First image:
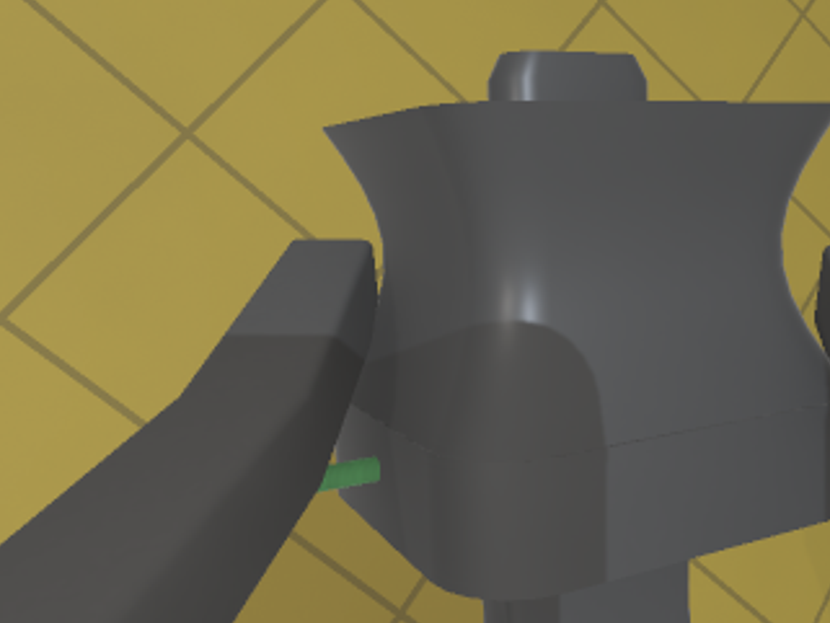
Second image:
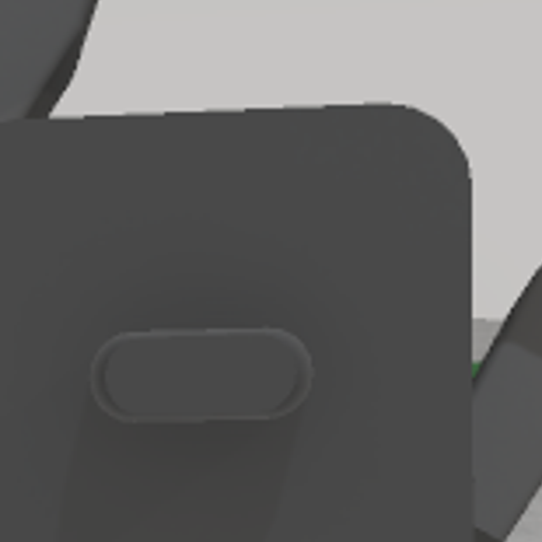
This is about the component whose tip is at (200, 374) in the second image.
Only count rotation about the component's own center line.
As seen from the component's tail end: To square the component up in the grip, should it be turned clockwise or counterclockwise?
counterclockwise

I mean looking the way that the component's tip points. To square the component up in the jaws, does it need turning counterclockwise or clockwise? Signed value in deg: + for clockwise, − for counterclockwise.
-30

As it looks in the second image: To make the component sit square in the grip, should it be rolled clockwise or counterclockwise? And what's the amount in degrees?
clockwise, 30°
